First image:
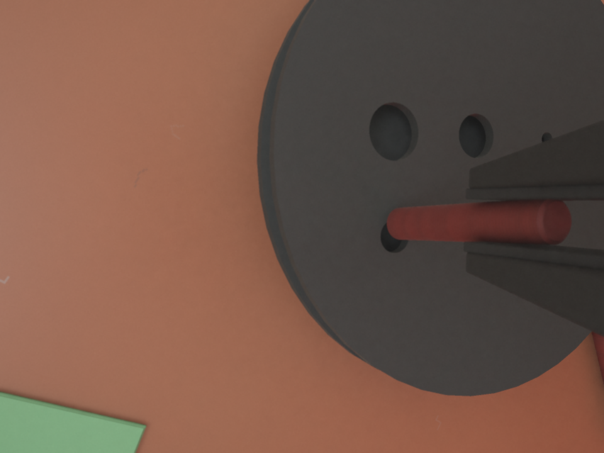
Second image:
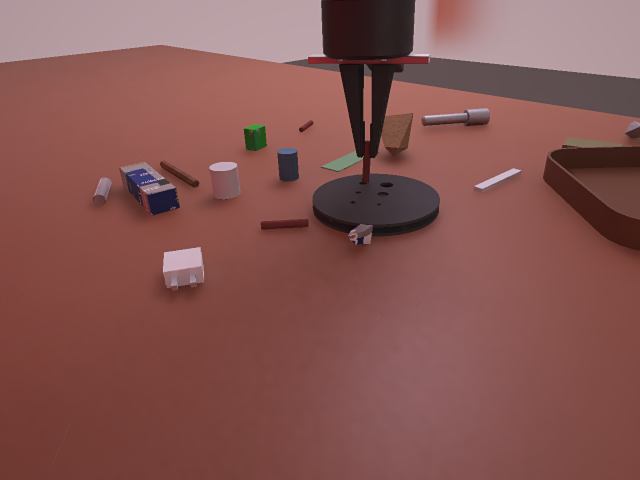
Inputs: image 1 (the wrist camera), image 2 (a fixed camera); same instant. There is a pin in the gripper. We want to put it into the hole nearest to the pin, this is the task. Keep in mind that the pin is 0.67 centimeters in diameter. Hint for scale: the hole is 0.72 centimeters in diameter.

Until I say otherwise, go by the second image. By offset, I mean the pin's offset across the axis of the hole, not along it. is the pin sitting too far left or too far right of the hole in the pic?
too far right

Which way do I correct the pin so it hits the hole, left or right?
left

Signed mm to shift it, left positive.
2.6 mm

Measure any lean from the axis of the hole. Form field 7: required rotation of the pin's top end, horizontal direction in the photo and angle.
Left, 2°

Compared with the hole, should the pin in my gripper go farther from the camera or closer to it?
It should go farther from the camera.

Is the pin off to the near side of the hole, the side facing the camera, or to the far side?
near
